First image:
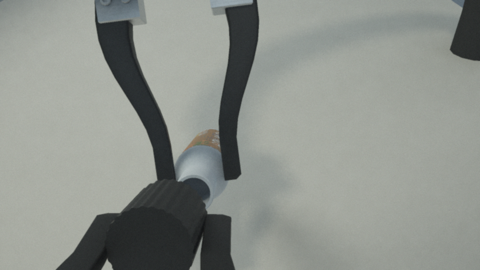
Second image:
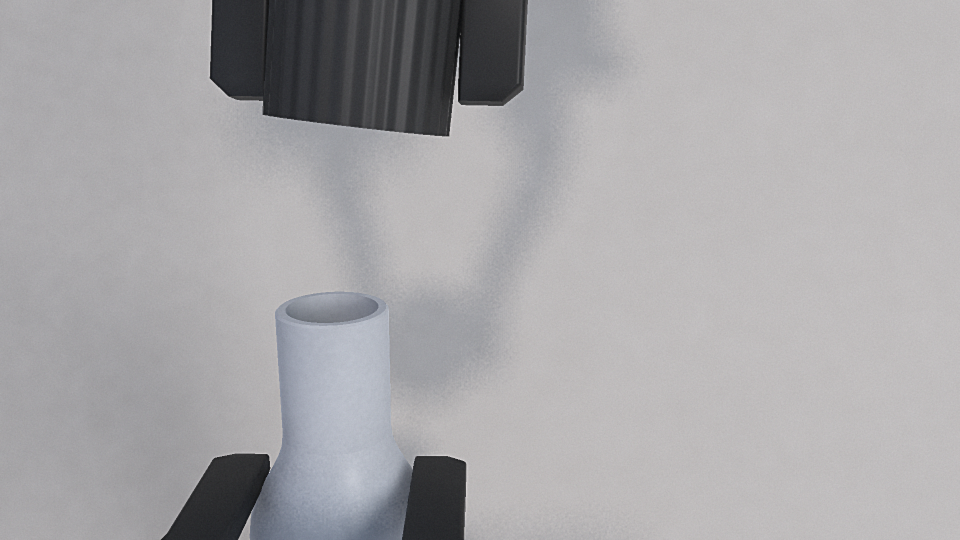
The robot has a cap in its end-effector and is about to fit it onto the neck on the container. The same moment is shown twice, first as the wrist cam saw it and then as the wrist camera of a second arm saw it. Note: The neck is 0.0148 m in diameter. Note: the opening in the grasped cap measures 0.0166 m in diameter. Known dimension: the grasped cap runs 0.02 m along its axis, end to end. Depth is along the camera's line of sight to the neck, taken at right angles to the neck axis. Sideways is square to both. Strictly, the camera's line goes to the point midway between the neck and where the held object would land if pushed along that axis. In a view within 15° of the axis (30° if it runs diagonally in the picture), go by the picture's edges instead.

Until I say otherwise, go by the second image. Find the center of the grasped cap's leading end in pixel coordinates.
[357, 125]

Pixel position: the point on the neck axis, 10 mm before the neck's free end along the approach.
[329, 234]

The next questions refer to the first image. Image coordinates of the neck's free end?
[193, 193]

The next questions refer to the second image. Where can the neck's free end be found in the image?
[332, 307]

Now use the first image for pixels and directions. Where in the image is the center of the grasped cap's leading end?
[170, 214]

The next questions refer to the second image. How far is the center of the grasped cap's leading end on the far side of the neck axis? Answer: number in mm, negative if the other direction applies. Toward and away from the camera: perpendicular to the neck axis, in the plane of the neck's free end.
-1.8

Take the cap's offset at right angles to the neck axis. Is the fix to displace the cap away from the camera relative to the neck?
Yes

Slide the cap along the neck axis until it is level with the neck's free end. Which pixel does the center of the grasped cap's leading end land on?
[363, 310]

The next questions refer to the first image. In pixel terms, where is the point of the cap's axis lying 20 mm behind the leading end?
[149, 248]

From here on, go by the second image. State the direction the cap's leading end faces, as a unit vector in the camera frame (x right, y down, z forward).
[-0.12, 0.97, 0.19]

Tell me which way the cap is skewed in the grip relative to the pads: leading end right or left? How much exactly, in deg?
left, 5°

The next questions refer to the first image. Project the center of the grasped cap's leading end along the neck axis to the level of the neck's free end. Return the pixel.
[181, 192]

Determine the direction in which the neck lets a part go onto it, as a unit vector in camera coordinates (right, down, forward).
[-0.02, -0.12, 0.99]

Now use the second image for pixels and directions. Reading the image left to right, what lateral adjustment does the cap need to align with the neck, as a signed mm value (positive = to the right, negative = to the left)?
-4.0 mm

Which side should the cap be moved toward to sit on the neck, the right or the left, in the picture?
left

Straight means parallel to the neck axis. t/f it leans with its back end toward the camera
false

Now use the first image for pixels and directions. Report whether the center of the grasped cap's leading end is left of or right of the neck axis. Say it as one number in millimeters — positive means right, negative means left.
-4.2

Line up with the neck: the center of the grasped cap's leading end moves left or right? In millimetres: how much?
right, 4.2 mm
